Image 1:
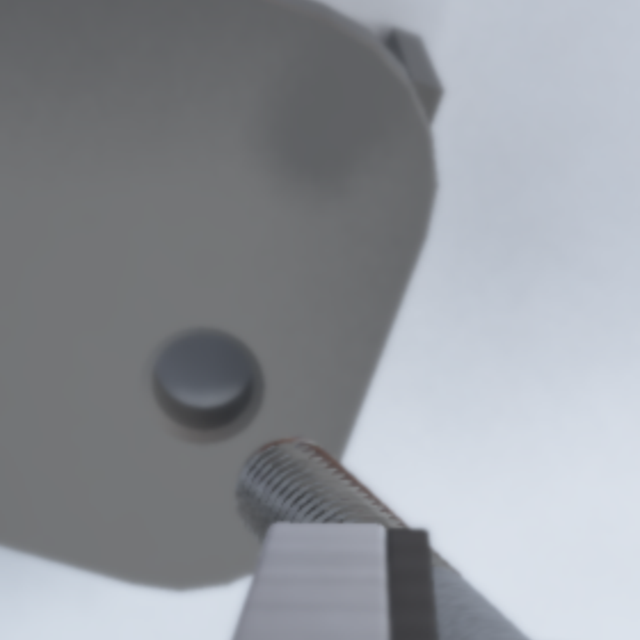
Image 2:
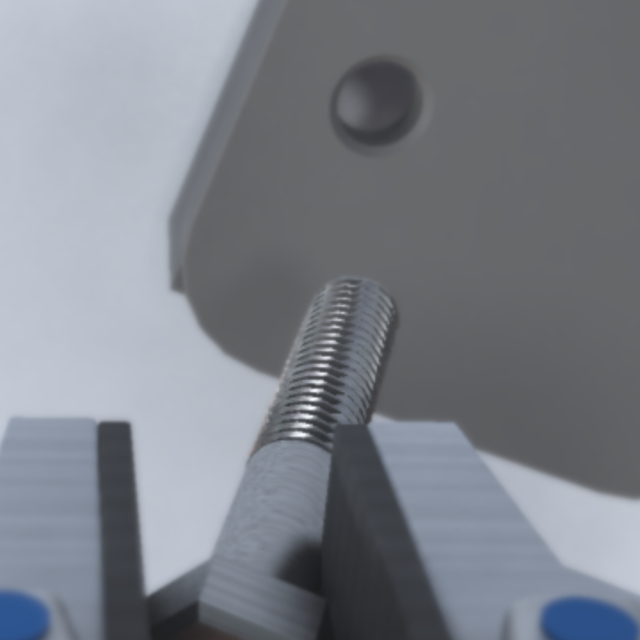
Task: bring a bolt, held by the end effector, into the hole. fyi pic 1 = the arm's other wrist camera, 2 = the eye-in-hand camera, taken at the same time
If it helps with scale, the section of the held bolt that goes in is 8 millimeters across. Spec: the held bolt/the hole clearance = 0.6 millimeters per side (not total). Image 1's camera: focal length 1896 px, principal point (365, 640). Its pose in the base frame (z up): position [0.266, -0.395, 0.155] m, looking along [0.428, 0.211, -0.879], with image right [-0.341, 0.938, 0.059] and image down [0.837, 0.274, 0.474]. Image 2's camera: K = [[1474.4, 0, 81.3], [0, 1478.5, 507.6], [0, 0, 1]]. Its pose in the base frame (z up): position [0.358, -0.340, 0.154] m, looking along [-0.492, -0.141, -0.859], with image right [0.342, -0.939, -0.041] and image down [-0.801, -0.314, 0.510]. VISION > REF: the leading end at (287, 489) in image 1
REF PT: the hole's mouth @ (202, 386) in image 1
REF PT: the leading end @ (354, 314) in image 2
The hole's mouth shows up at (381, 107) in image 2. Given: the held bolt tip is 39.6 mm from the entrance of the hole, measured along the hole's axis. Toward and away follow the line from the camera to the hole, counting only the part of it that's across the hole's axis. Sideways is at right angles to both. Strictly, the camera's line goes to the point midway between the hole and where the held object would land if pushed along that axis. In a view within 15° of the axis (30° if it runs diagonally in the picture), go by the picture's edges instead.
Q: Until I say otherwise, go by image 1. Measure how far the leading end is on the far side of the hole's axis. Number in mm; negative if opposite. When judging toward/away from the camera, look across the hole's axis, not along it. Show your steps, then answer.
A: Image 1: leading end at (287, 489), hole at (202, 386)
Image 2: leading end at (354, 314), hole at (381, 107)
Let g be the gap along the axis, d the offset away from image 1's camera, and s the offset to the right in image 1
s ≈ 6.6 mm
In image 1 it looks 6.7 mm out along the axis: 0.35 g + 0.93 d - 0.05 s = 6.7
In image 2 it looks 14.7 mm out along the axis: 0.3 g - 0.81 d - 0.5 s = 14.7
Solving: g = 39.9 mm, d = -7.5 mm
So: -7.5
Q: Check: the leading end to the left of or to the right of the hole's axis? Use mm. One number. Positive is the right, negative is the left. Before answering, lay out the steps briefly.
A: Leading end at (287, 489), hole at (202, 386)
Gap along the axis ≈ 39.6 mm
Pushed straight in, it lands at (277, 307)
Its miss has a component of 74.7 px to the right
Scale that way ≈ 11.28 px/mm
Offset = 74.7 / 11.28 = 6.6 mm
So: +6.6
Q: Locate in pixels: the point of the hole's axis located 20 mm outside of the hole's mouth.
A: (198, 475)
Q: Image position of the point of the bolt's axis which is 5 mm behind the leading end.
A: (308, 511)
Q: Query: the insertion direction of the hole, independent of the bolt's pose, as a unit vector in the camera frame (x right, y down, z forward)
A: [-0.06, -0.47, 0.88]
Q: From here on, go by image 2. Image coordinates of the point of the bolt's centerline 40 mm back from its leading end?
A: (258, 593)
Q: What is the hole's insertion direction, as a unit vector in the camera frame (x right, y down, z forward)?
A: [0.04, -0.51, 0.86]
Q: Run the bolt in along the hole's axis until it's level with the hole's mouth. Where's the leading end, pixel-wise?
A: (312, 171)
